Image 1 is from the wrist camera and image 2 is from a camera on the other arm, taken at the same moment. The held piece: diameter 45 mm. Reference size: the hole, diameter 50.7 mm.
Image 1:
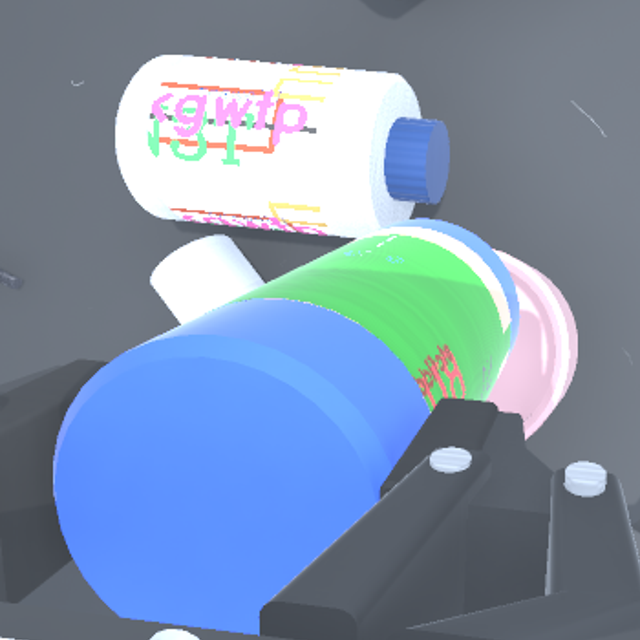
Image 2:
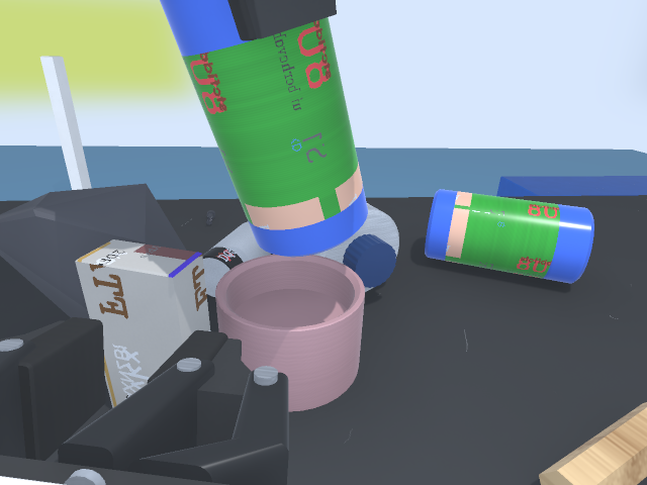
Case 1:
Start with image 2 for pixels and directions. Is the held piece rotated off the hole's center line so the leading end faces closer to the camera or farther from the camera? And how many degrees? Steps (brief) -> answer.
If it were straight, the held piece would be seen about 68° from end-on
It's seen about 61° from end-on
Its back end leans 68 - 61 = 7° closer to the camera, so its leading end points farther from the camera
Answer: farther, 7°

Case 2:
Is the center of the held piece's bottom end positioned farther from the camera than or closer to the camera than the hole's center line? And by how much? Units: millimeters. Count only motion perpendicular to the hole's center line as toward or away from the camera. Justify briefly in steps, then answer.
Image 2: leading end at (312,225), hole at (291,285)
Image 1: leading end at (429,308), hole at (462,351)
Let g be the gap along the axis, d the offset away from image 2's camera, and s the offset to the right in image 2
s ≈ 8.1 mm
In image 2 it looks 23.4 mm out along the axis: 0.86 g + 0.51 d - 0.02 s = 23.4
In image 1 it looks -11.8 mm across the axis (down is positive): -0.69 d - 0.73 s = -11.8
Solving: g = 22.3 mm, d = 8.5 mm
Answer: farther, 8.5 mm

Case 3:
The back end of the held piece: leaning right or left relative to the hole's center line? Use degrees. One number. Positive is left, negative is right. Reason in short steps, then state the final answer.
Leading end at (312,225)
50 mm back along its center line: (273,97)
If it were straight, that would be at (314,89)
The difference has a component of 40.9 px left
At about 3.01 px/mm, that's 40.9 / 3.01 = 13.6 mm
Its back end leans asin(13.6 / 50) = 16° that way, so its leading end points right
Answer: 16
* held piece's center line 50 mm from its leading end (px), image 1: (342,393)
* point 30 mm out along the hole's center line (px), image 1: (432,358)
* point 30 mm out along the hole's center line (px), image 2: (290,214)
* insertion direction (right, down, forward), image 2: [-0.03, 0.91, 0.42]
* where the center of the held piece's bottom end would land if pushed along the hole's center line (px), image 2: (311,274)
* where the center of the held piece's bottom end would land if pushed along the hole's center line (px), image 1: (452,309)
